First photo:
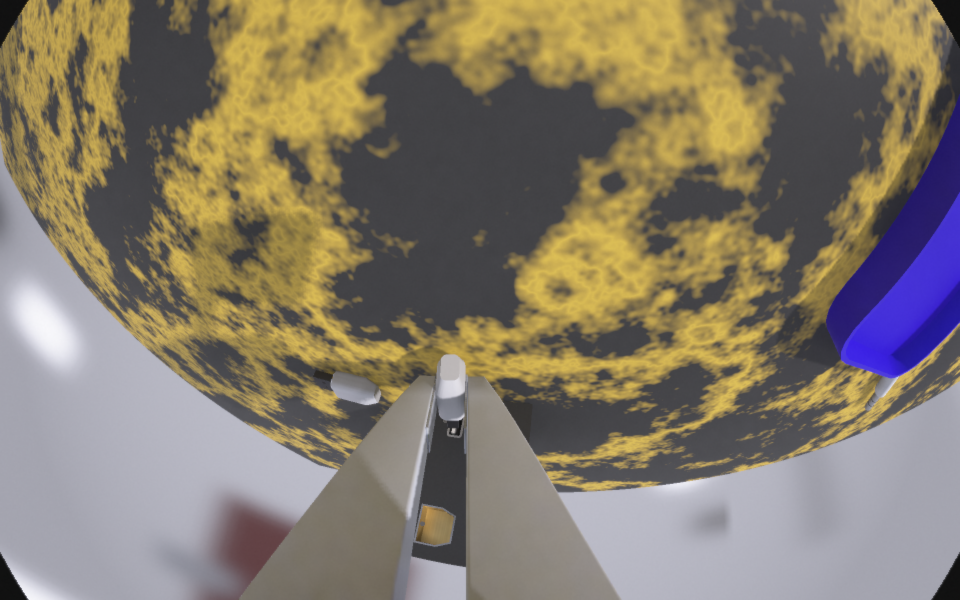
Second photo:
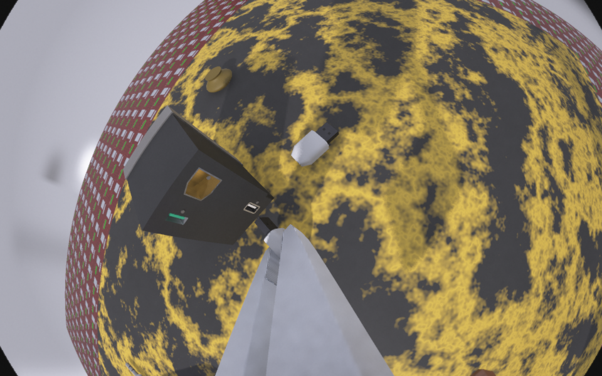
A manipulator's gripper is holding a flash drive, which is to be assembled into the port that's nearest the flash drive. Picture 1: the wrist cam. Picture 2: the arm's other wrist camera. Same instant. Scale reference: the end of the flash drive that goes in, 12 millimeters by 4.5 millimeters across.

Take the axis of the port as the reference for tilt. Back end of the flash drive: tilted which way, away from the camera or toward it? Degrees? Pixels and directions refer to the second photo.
Away from the camera, 6°
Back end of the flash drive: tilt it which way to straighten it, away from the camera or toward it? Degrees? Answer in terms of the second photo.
Toward the camera, 6°
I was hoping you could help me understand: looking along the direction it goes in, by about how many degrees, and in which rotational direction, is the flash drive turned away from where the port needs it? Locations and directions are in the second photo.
10° counterclockwise
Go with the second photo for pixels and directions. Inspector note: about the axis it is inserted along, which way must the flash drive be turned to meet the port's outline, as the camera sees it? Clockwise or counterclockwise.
clockwise
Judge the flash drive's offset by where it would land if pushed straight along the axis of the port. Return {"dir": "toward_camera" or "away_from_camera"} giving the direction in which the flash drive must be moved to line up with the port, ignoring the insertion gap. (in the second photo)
{"dir": "away_from_camera"}
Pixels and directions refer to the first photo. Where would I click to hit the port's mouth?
(456, 422)
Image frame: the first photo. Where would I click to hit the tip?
(453, 415)
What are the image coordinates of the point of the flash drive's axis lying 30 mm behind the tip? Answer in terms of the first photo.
(450, 375)
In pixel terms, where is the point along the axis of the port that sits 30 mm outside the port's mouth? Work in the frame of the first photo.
(448, 393)
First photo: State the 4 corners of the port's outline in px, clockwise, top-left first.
(453, 409), (464, 411), (459, 436), (448, 434)
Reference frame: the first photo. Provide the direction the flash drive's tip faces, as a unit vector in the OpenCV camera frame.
[-0.03, 0.74, 0.67]
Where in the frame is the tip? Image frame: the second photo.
(261, 219)
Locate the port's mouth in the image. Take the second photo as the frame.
(251, 208)
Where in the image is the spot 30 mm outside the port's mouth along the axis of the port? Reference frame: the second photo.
(282, 240)
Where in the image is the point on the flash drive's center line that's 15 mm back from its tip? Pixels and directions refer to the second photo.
(277, 237)
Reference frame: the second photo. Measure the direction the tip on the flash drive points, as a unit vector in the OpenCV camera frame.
[-0.68, -0.66, 0.32]
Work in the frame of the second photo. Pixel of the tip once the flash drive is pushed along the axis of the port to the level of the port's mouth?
(250, 207)
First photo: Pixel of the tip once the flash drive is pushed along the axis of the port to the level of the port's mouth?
(456, 425)
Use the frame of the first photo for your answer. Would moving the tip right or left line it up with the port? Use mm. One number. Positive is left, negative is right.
0
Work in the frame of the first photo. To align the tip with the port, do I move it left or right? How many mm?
0 mm
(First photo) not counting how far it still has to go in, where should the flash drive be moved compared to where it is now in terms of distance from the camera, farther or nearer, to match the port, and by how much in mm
farther, 1 mm
